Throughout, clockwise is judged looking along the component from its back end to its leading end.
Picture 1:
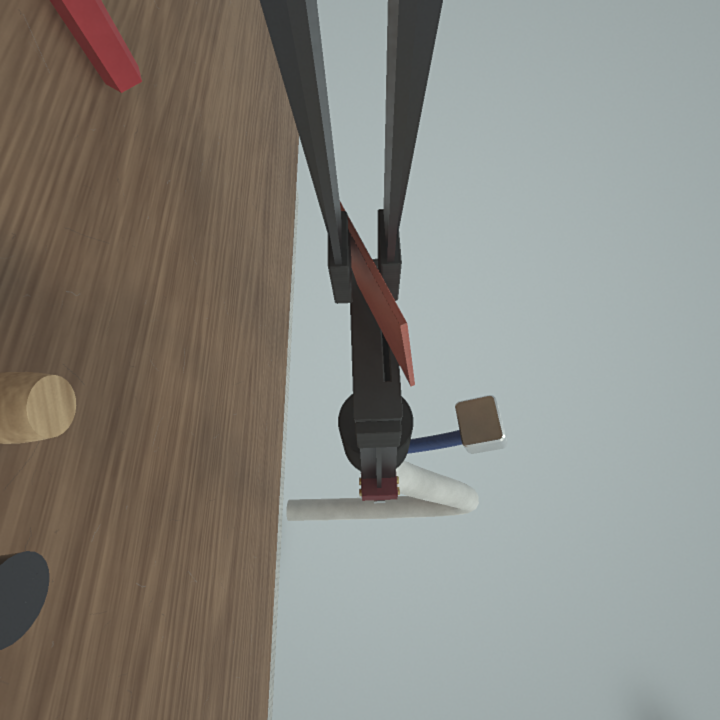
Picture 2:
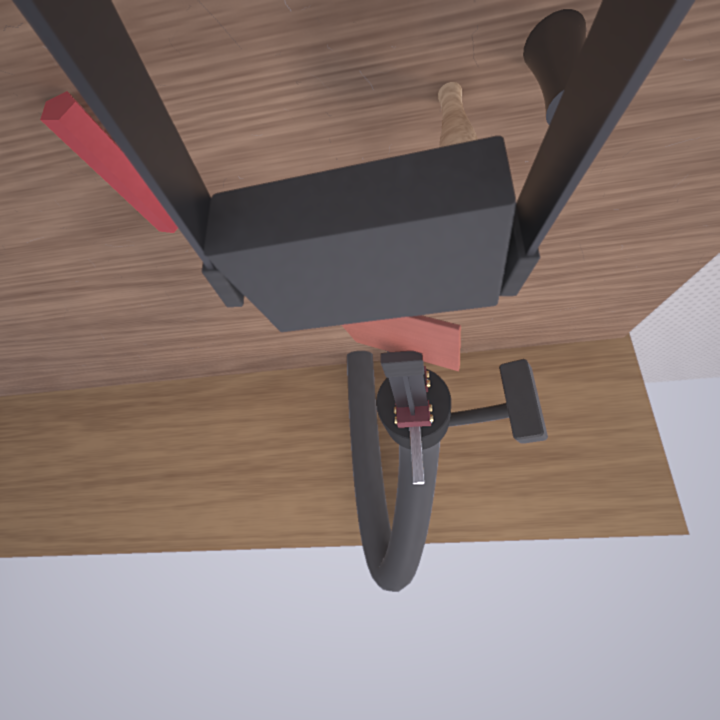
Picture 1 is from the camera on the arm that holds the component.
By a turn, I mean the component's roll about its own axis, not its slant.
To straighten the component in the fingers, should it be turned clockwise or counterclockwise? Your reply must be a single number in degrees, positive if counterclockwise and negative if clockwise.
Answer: -22
